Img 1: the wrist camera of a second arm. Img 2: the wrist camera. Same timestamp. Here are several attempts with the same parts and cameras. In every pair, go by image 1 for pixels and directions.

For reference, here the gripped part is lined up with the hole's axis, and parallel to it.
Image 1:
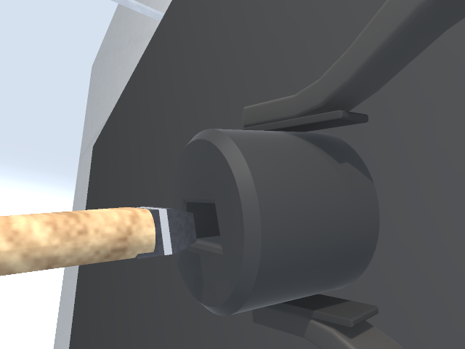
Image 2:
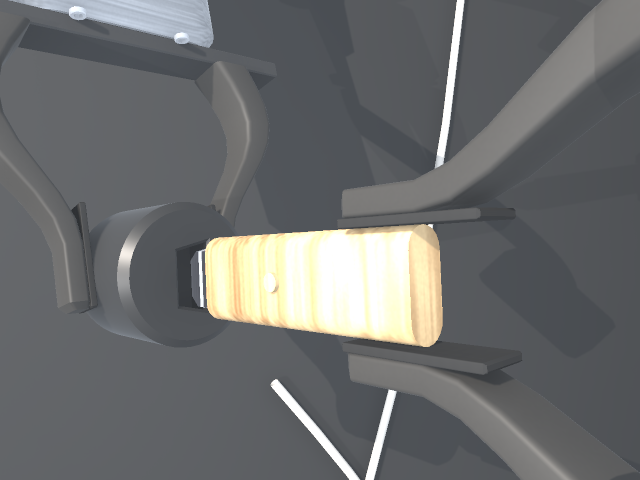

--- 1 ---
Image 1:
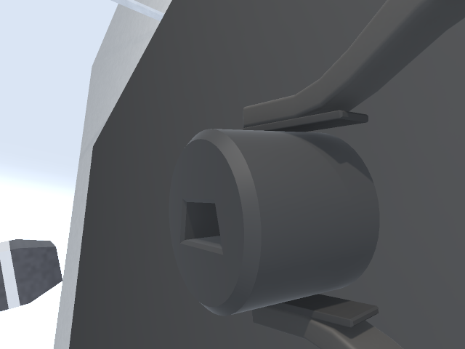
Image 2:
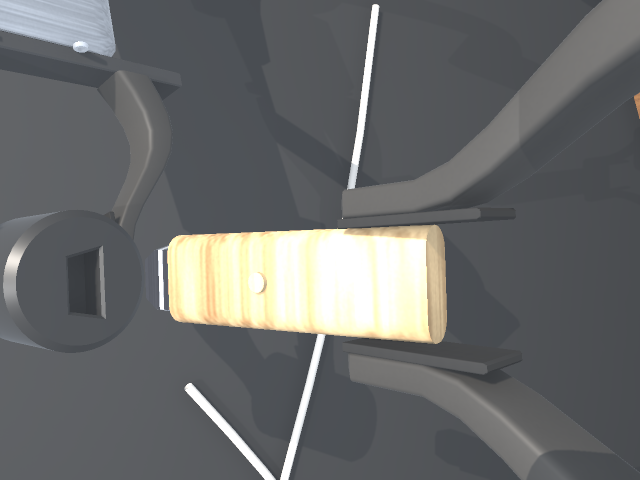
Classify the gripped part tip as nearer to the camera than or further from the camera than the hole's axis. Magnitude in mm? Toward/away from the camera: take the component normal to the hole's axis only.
nearer, 1.2 mm
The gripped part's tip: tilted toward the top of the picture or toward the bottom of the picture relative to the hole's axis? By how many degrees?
up, 7°
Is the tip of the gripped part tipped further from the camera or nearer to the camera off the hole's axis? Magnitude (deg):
nearer, 2°
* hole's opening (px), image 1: (198,223)
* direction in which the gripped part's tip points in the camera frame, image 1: [0.85, -0.15, 0.50]
